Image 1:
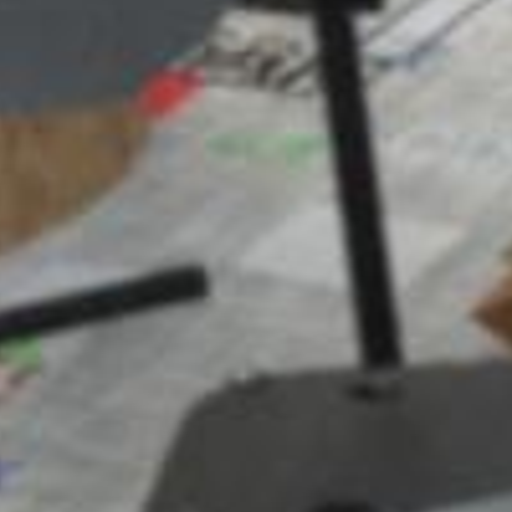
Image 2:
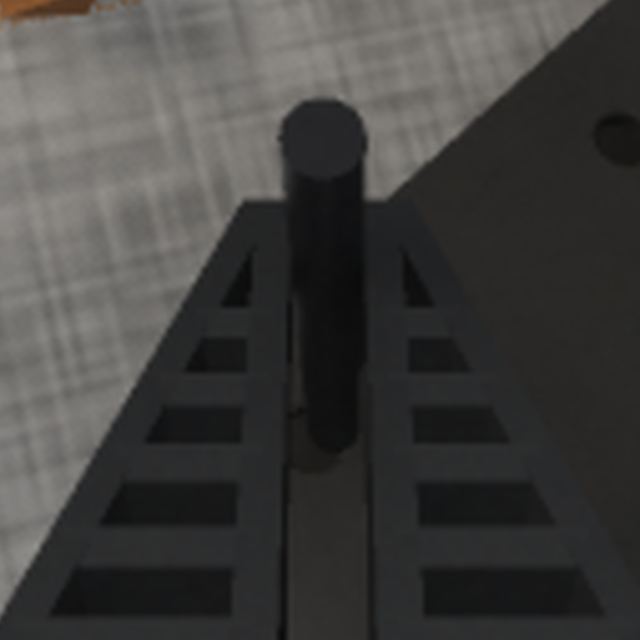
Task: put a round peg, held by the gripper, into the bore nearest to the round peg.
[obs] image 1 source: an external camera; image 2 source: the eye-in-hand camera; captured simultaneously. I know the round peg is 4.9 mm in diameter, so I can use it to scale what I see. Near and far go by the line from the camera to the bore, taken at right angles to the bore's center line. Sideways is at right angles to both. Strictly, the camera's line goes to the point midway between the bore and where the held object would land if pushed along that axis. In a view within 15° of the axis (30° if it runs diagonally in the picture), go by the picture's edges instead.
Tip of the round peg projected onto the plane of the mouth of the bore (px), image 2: [329, 434]
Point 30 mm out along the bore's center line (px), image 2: [358, 343]
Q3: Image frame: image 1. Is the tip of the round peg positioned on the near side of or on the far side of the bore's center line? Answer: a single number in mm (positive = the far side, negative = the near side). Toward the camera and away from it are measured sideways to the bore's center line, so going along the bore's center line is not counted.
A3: -1.0
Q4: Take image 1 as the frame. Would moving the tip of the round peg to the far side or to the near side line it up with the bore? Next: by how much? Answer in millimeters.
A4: Far side, 1.0 mm
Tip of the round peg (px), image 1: [382, 365]
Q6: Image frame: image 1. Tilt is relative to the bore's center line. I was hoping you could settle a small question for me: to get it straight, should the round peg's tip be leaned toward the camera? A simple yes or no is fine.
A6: No
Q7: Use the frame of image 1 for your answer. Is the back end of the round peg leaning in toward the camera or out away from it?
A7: away
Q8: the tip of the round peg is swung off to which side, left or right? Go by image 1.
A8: right
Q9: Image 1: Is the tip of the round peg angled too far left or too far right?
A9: Too far right
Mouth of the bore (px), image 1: [373, 391]
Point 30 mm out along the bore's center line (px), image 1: [358, 125]
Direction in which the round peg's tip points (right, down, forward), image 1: [0.13, 0.99, 0.07]
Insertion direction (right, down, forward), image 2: [-0.12, 0.45, 0.88]
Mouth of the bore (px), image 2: [313, 436]
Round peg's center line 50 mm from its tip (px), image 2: [326, 229]
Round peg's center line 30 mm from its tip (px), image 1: [344, 97]
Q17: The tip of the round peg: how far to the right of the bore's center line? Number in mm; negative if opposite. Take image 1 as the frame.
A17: 1.2
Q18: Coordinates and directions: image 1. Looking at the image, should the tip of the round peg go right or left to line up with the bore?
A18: Left
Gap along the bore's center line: 3.0 mm
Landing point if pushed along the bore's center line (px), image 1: [384, 392]
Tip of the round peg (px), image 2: [333, 426]
